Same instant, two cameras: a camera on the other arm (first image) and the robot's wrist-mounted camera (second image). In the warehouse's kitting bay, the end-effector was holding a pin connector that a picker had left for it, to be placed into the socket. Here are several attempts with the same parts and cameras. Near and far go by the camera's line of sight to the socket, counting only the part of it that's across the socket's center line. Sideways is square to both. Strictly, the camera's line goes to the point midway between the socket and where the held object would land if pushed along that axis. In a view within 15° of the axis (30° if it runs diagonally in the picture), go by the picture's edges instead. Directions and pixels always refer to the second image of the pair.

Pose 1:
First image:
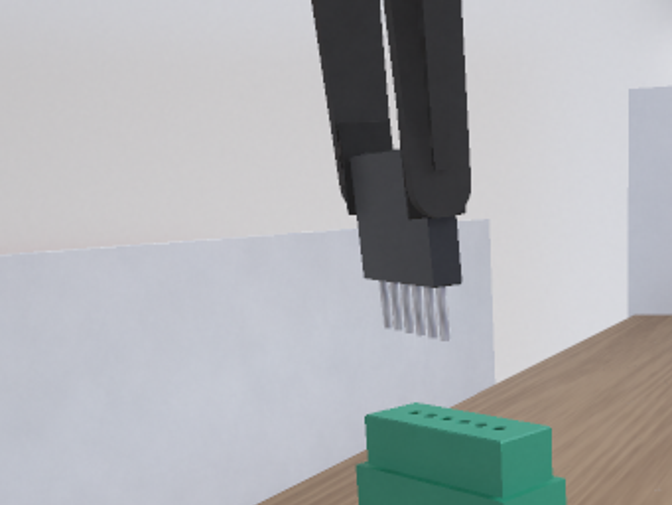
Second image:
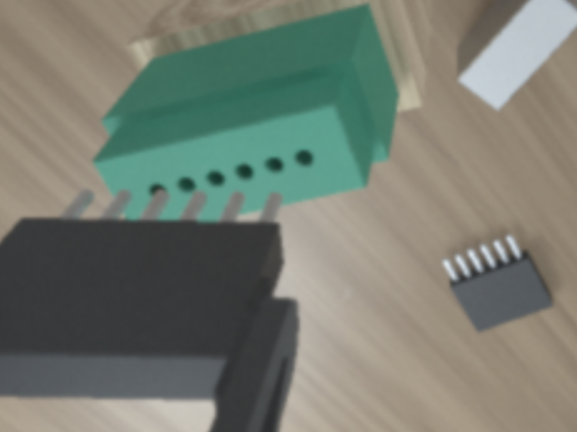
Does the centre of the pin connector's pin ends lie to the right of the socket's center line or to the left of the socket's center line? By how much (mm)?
4.7 mm left
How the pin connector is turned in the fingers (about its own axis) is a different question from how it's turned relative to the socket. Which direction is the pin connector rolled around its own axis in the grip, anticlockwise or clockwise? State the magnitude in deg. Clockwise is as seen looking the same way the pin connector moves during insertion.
4.4° anticlockwise
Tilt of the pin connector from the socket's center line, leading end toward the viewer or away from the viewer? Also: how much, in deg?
2.4° away
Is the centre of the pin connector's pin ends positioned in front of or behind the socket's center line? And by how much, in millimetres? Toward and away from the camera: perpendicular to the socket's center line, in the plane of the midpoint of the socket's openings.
6.9 mm in front
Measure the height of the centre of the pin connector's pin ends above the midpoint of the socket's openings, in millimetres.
19.5

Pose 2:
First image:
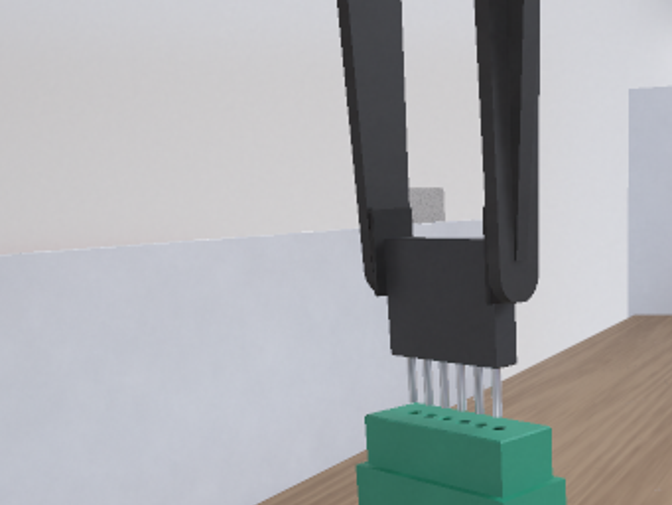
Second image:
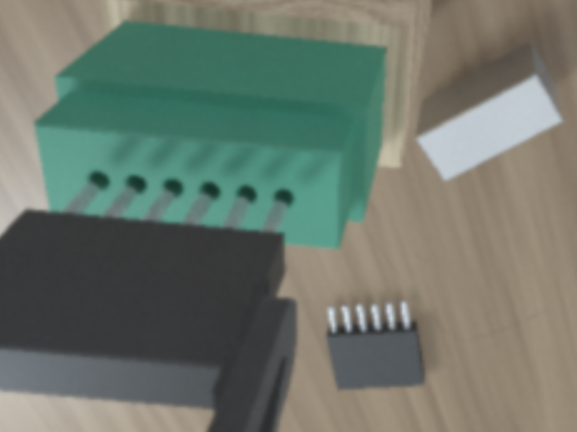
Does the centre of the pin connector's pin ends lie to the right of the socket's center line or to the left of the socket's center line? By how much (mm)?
0.0 mm
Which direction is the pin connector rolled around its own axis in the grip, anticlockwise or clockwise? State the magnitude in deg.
0.0°
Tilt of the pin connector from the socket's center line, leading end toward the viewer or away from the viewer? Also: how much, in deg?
0.0°
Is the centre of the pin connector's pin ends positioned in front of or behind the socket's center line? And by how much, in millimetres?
0.0 mm
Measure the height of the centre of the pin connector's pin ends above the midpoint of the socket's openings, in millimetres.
2.5

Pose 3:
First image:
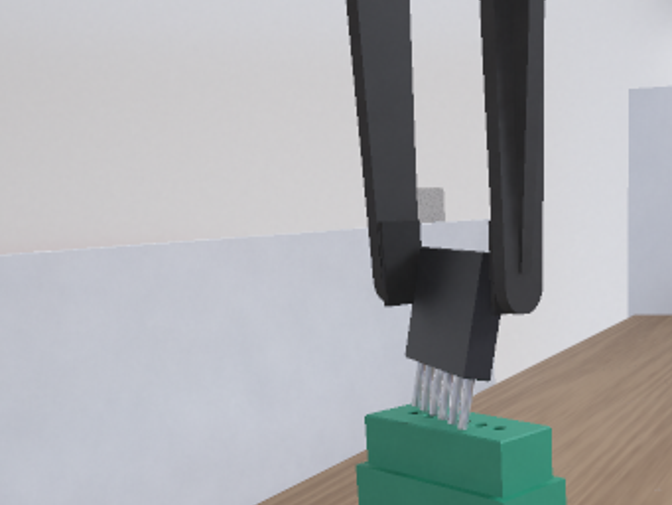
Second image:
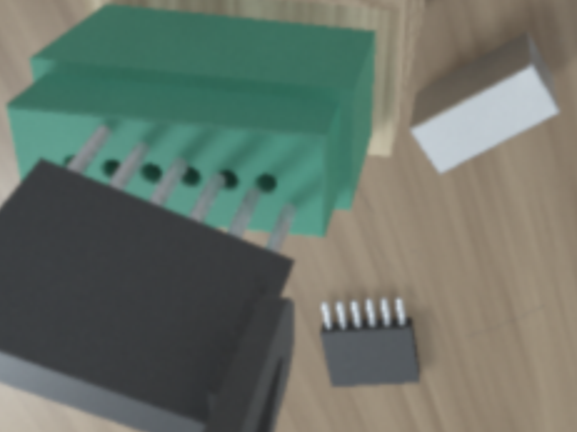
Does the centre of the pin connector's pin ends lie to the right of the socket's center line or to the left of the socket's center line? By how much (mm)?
2.7 mm right
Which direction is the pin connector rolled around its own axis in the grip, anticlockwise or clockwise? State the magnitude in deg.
20.1° clockwise
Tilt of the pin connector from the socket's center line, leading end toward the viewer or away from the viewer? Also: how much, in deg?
12.1° toward
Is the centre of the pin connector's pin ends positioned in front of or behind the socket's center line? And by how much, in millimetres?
3.1 mm in front
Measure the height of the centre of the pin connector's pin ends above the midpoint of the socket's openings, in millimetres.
0.4
